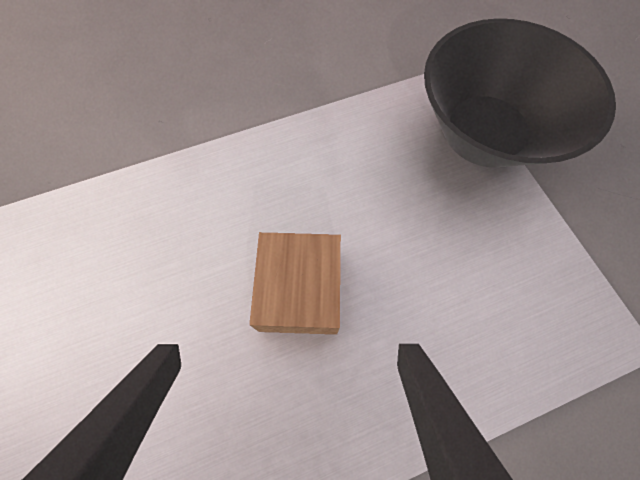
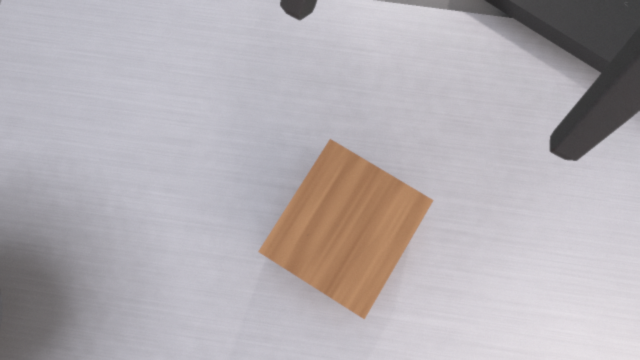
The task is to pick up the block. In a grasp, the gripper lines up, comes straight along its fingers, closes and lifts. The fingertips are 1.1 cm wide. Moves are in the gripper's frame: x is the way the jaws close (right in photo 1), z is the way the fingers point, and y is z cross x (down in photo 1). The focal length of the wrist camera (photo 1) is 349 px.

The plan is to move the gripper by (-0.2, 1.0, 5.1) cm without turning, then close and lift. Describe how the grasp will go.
It's held firmly, and lifts cleanly.

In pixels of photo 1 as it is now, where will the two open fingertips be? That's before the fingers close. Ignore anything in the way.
(220, 305) and (369, 305)

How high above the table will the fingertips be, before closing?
2.7 cm

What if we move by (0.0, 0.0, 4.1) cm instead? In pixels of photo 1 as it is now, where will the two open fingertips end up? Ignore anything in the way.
(216, 295) and (377, 294)

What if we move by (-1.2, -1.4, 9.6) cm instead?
(219, 227) and (342, 226)
